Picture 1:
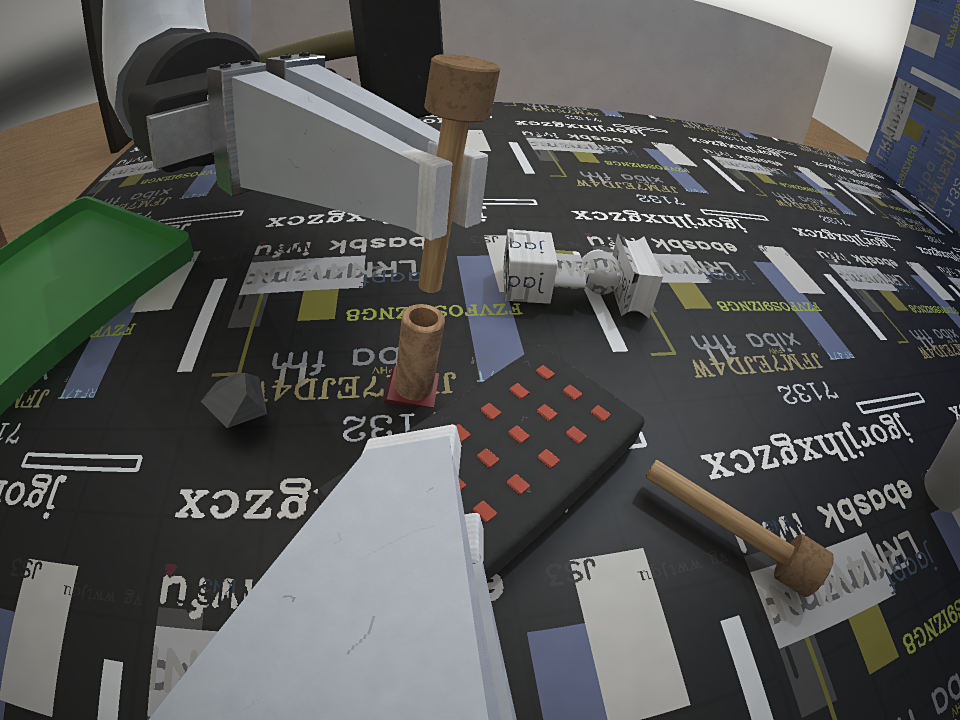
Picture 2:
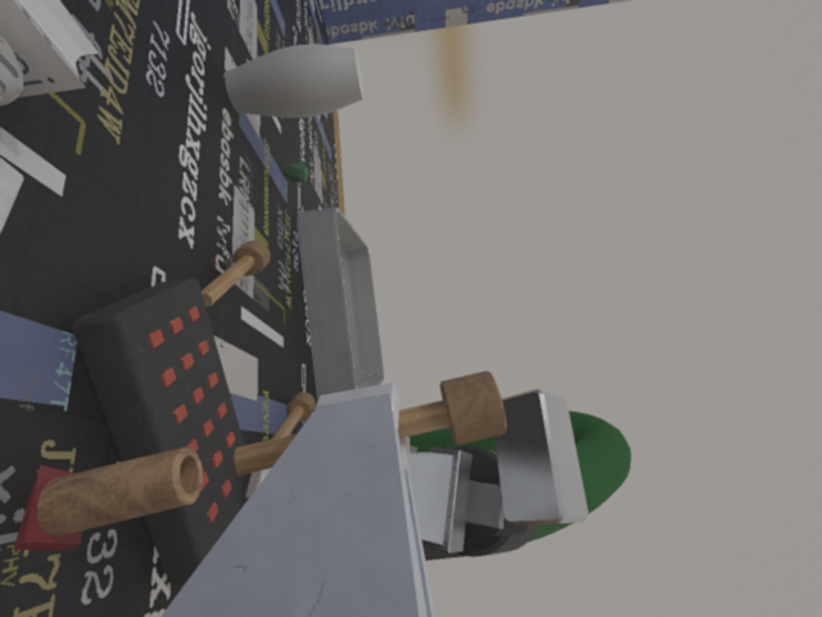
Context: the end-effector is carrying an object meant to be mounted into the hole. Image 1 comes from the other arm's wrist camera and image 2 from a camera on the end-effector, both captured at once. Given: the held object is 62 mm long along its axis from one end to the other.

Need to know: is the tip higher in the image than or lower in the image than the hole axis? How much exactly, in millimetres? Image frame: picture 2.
higher, 0.3 mm

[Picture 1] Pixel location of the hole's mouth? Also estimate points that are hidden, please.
(423, 317)

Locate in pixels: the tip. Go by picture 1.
(429, 286)

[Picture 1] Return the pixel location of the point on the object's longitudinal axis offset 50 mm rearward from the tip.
(457, 111)

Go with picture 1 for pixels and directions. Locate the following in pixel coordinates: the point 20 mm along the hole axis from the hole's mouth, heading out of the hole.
(432, 260)

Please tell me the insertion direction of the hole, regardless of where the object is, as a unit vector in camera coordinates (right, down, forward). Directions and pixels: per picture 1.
[-0.19, 0.70, 0.69]

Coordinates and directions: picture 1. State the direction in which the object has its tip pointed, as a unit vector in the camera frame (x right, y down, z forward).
[-0.18, 0.71, 0.68]

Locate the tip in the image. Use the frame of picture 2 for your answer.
(238, 461)

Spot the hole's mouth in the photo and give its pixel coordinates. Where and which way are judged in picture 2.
(189, 474)

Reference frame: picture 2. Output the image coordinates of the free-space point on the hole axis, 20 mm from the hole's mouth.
(274, 454)

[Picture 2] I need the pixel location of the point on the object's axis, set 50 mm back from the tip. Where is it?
(447, 412)

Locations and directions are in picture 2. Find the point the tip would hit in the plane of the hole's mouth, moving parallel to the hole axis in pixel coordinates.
(190, 473)

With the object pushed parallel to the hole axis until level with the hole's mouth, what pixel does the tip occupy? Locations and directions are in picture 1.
(424, 318)

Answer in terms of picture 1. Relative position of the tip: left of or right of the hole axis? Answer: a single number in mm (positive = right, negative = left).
0.4
